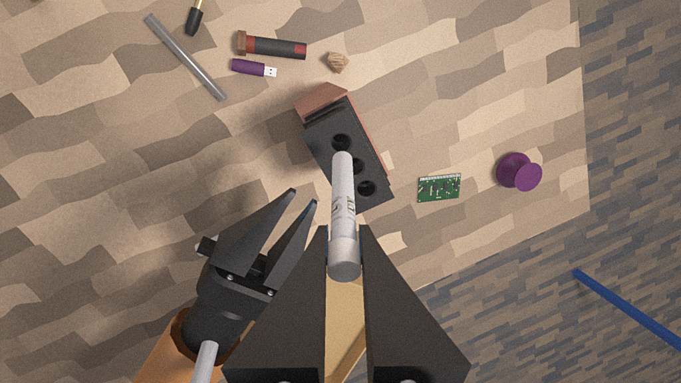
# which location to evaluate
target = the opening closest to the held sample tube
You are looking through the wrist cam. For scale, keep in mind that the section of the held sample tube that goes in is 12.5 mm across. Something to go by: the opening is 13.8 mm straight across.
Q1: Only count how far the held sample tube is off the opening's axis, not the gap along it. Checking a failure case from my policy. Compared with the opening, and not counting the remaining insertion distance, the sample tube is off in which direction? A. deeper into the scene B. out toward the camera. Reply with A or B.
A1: B
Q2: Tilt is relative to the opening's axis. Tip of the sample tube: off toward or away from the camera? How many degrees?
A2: Toward, 12°
